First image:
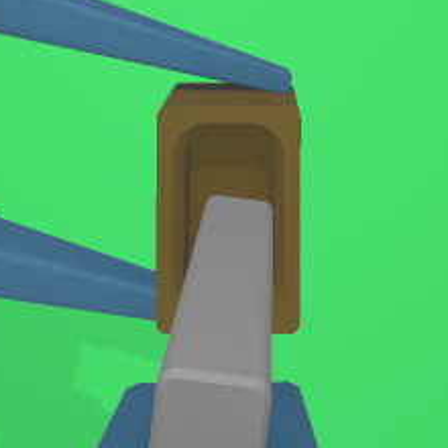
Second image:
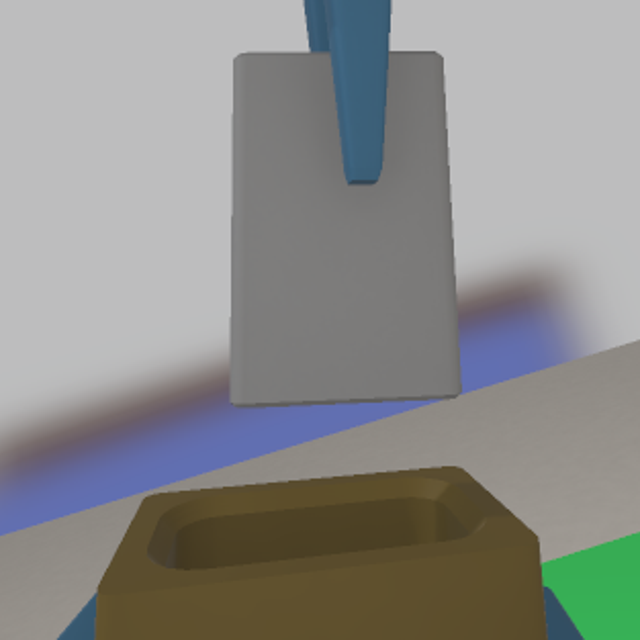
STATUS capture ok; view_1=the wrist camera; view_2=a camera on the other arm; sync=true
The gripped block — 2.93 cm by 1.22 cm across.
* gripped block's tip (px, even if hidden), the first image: (231, 277)
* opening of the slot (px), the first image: (228, 220)
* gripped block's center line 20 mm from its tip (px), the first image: (221, 351)
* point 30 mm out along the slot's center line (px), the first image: (218, 308)
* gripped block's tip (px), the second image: (346, 394)
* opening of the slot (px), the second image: (319, 515)
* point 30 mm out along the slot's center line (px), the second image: (314, 270)
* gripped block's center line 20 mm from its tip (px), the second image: (342, 241)
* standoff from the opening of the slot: 14 mm
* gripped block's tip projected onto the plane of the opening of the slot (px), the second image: (349, 508)
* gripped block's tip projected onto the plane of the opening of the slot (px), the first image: (234, 240)
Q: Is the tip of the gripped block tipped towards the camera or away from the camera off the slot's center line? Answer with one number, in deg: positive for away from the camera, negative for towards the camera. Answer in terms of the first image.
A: 0
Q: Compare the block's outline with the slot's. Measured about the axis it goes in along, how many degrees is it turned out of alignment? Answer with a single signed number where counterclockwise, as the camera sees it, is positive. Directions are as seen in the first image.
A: -7 degrees
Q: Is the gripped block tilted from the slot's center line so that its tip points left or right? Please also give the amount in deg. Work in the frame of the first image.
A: 1° right
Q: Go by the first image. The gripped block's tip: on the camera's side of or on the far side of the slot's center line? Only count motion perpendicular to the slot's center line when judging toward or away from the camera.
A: far side
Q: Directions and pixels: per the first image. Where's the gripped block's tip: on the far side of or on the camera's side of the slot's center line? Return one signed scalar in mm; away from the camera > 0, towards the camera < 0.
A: +4
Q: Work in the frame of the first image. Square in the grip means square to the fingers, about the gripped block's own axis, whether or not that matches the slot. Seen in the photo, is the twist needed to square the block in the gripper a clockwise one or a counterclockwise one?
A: It's a counterclockwise twist.
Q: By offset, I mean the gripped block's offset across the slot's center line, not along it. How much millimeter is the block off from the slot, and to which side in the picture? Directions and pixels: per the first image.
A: 2 mm to the right
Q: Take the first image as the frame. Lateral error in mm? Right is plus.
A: 2 mm
